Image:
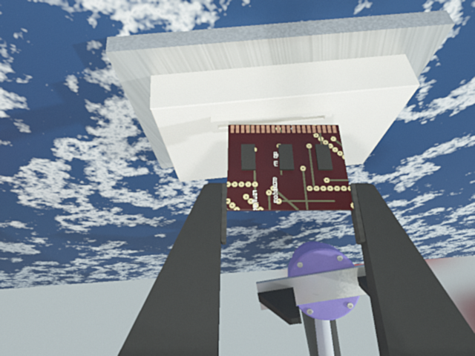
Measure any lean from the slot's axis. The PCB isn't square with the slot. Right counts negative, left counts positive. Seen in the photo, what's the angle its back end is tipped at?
6°
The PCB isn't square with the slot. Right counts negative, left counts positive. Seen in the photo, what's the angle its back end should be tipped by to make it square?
-6°
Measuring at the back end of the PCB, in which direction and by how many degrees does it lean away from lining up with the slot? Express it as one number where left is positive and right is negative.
+6°
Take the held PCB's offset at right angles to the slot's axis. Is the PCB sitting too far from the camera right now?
No
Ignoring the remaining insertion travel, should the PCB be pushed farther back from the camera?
Yes.
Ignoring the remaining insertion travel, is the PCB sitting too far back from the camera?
No.
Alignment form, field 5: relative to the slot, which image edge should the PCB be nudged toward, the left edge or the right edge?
Left edge
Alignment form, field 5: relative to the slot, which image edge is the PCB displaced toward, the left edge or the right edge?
Right edge
